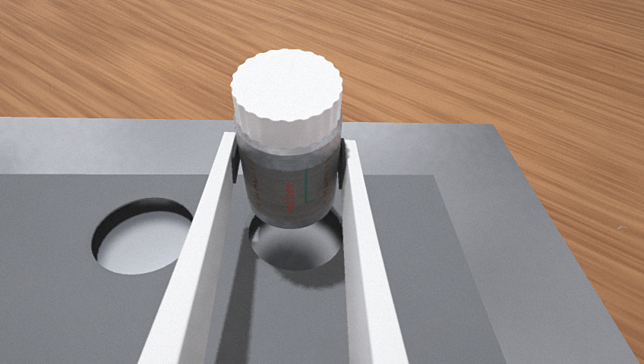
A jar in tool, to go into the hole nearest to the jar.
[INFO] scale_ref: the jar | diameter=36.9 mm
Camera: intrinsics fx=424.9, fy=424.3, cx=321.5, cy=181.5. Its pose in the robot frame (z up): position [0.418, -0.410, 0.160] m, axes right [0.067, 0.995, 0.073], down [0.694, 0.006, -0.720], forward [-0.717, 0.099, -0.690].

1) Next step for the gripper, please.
Swing the jar's back end 2° right and 8° away from the camera, pivoting on its lower end. Shift the jar 2.6 mm right and 7.7 mm toward the camera. Then slide it straight in.
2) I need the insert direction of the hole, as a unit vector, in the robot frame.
[0.00, 0.00, -1.00]
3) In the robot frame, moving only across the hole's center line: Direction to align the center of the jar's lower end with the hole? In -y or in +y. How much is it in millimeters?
+y, 2.2 mm
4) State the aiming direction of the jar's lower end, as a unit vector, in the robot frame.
[-0.14, 0.05, -0.99]
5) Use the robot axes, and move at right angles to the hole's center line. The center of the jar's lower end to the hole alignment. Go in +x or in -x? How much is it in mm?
+x, 7.9 mm
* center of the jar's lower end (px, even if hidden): (291, 194)
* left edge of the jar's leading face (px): (253, 194)
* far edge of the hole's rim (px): (297, 195)
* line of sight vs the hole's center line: 40°
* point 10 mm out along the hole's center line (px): (297, 214)
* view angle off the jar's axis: 36°
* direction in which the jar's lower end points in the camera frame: [-0.03, 0.61, 0.79]
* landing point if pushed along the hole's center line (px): (291, 216)
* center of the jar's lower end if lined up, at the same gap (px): (297, 208)
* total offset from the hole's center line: 8.2 mm
